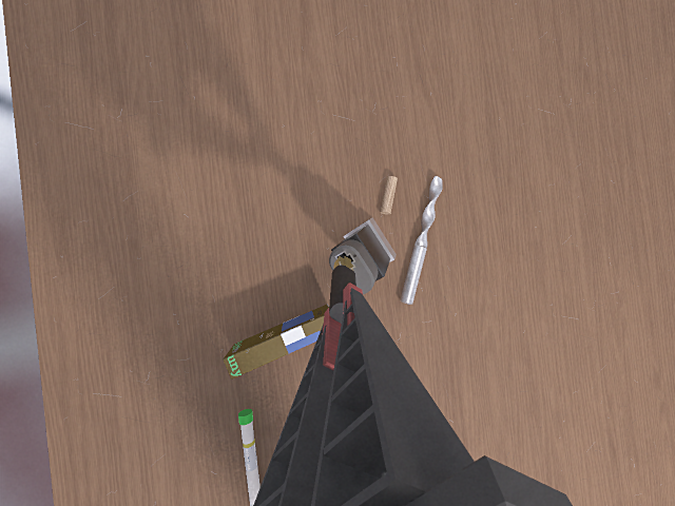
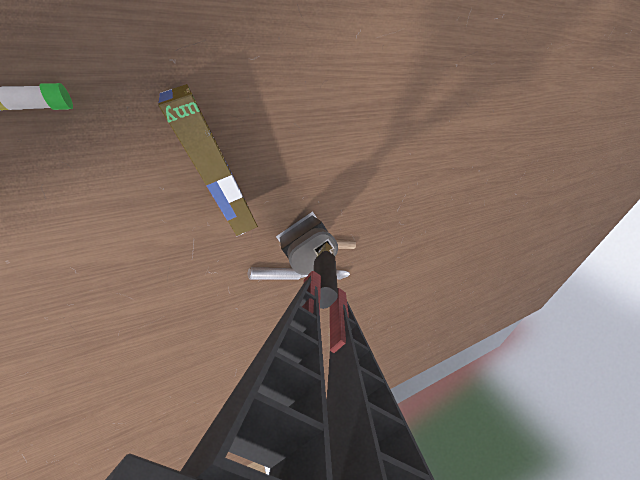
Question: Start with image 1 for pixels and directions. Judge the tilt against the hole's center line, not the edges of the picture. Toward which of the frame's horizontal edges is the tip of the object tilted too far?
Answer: Toward the top edge
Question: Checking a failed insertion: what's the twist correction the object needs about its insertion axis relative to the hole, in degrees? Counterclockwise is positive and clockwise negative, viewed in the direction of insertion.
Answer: -20°
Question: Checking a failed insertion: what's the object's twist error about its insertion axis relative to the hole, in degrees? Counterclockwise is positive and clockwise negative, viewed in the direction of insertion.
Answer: 20°
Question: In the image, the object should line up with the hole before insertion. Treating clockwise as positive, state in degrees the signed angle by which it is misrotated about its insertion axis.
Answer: -20°
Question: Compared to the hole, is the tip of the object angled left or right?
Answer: Left.
